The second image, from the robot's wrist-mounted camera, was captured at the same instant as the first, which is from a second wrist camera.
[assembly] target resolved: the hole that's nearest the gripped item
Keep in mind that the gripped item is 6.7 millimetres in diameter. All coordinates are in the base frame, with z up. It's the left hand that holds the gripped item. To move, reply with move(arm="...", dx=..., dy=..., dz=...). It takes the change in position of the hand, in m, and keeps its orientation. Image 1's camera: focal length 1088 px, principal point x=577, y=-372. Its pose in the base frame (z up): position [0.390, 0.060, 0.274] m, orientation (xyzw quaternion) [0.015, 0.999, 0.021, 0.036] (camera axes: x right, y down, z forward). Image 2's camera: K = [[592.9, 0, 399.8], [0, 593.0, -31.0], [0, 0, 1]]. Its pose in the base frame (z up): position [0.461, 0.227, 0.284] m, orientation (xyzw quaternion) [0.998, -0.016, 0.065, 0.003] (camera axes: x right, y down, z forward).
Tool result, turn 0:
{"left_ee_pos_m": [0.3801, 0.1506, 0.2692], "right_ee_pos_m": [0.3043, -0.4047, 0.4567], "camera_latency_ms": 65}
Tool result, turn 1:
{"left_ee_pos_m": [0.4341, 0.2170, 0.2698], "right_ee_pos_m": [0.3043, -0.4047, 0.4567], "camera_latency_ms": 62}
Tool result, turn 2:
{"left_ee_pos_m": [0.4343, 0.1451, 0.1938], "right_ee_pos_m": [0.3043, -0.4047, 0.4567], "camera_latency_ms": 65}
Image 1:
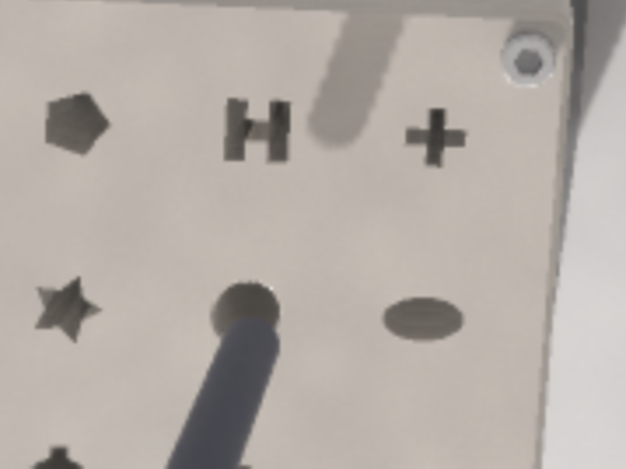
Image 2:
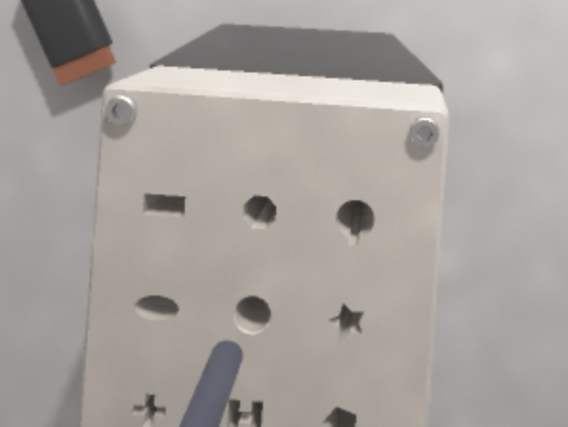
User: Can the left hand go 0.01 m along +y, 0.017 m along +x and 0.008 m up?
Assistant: move(arm="left", dx=0.0170, dy=0.0100, dz=0.0080)

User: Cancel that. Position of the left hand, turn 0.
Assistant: [0.3801, 0.1506, 0.2692]
